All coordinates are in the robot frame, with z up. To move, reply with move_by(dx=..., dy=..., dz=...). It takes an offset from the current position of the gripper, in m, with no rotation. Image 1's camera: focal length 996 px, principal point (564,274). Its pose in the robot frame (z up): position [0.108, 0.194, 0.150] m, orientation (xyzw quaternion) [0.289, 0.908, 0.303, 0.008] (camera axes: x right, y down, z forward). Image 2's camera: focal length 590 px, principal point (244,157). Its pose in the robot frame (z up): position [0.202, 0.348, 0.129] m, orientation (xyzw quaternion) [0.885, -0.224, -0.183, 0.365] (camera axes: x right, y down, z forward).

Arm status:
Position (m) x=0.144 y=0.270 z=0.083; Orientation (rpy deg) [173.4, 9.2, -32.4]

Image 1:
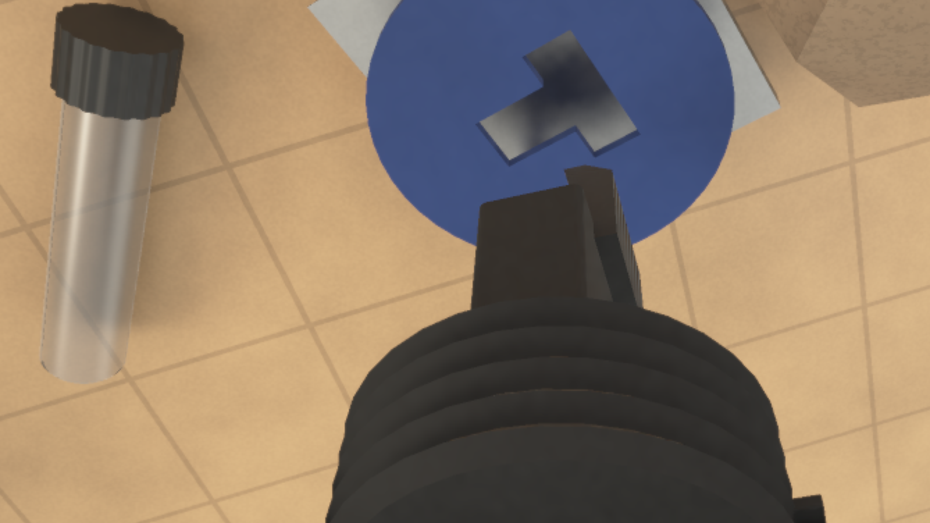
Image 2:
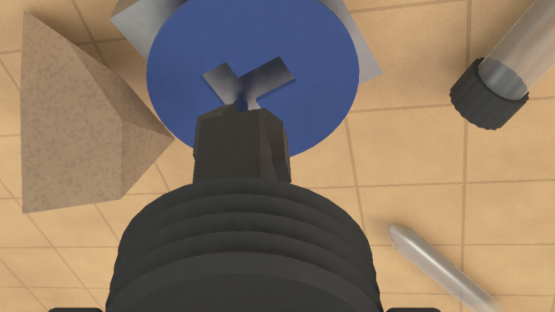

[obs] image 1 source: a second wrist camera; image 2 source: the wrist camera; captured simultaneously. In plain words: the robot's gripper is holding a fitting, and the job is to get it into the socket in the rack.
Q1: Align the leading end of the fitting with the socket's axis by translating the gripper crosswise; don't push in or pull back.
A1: move_by(dx=0.000, dy=-0.004, dz=0.000)
